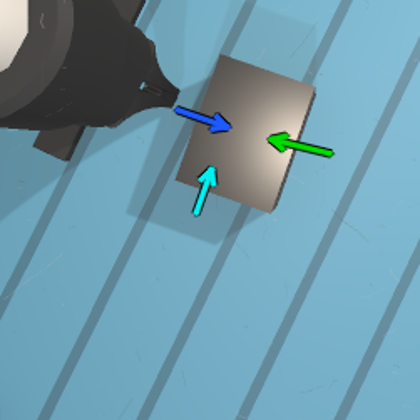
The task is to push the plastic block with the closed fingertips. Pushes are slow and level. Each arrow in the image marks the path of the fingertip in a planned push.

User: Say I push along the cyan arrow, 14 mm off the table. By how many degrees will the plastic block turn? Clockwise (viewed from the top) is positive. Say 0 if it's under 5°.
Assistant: 9
